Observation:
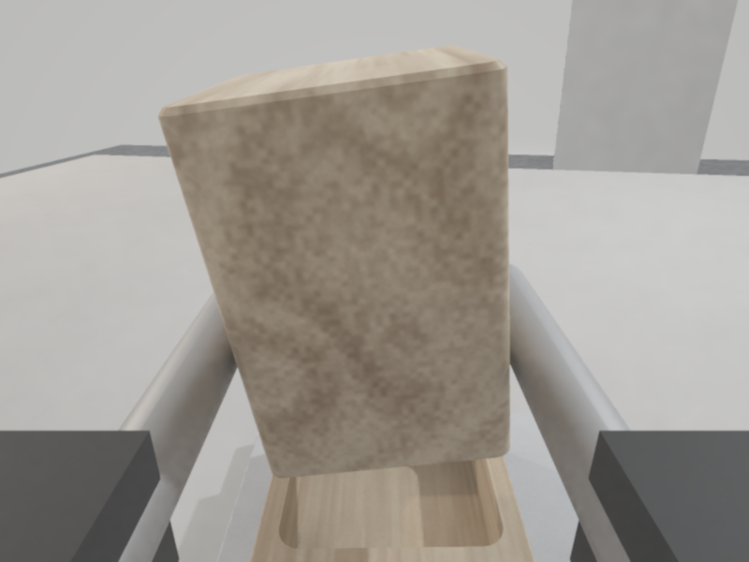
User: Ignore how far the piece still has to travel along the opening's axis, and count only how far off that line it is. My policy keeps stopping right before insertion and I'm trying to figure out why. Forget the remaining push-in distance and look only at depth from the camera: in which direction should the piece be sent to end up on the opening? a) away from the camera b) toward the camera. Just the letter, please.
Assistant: a
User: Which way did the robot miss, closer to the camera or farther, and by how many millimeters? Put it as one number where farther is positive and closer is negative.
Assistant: -6 mm
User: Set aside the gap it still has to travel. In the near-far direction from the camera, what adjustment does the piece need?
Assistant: Move it farther from the camera.
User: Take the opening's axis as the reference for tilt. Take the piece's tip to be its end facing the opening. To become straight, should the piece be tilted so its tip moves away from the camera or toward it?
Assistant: It should be tilted so its tip moves toward the camera.
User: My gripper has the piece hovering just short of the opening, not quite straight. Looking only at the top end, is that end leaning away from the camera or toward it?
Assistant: Toward the camera.
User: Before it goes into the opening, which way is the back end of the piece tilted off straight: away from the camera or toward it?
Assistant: The back end is tilted 3° toward the camera.
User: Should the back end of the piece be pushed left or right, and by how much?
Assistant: Right, 5°
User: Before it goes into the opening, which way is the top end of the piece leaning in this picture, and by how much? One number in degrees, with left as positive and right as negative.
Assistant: 5°
